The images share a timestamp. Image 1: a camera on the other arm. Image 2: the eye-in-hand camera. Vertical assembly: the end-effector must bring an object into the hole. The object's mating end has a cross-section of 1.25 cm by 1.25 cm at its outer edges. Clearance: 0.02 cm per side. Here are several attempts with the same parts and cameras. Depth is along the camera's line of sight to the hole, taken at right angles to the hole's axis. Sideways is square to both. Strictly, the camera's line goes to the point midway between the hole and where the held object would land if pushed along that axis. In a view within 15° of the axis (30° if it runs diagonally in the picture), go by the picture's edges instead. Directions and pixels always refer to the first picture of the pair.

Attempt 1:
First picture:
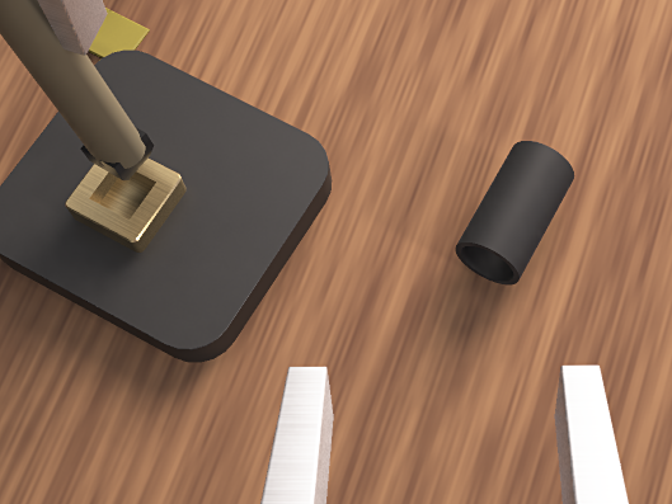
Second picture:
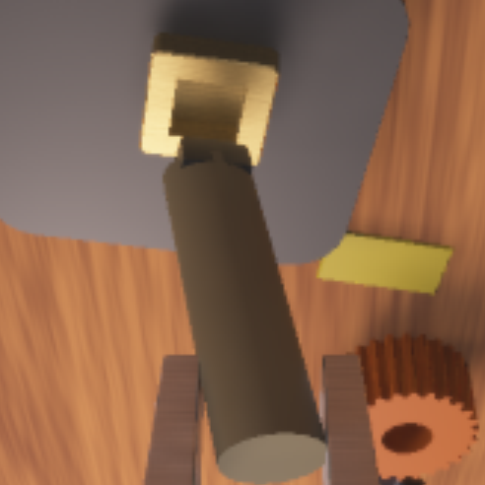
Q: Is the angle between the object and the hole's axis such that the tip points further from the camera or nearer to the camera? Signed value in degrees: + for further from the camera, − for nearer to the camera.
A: -10
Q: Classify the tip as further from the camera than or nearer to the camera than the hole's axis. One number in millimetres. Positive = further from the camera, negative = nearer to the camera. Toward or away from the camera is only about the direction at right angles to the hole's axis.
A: +3.1
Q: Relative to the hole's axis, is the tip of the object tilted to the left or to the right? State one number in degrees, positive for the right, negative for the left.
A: +5
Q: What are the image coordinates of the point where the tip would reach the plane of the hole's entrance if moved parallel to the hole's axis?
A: (134, 173)
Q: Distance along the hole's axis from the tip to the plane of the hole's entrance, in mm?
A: 6.6 mm

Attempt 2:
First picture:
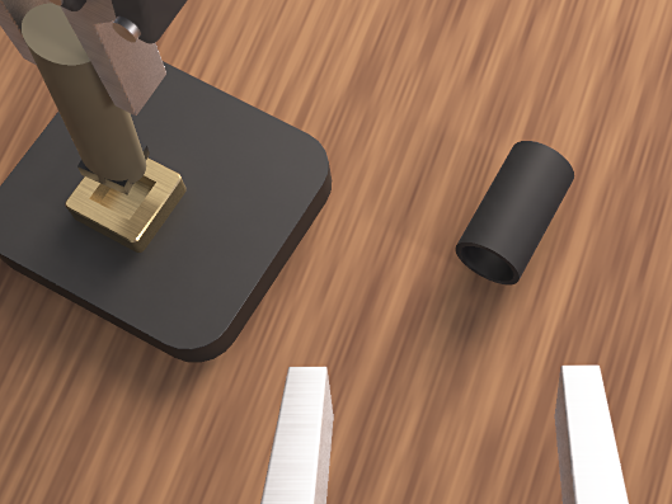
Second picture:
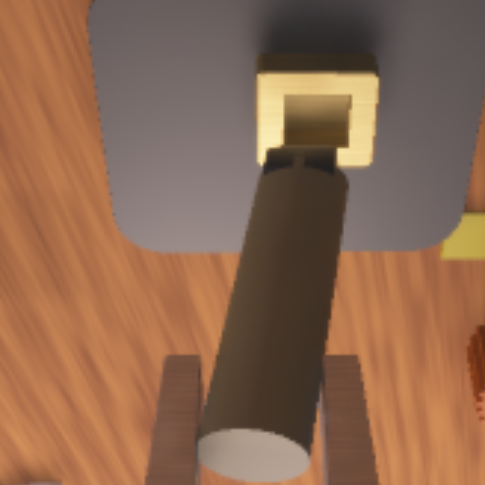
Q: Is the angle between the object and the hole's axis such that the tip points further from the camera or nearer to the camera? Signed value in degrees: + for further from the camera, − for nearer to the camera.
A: +9
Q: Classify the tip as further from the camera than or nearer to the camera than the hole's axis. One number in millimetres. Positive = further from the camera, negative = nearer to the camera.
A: -1.9
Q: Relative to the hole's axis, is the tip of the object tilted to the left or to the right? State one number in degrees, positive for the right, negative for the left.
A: -3
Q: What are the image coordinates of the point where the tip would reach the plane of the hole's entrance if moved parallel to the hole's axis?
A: (131, 193)
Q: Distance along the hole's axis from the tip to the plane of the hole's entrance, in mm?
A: 12.4 mm
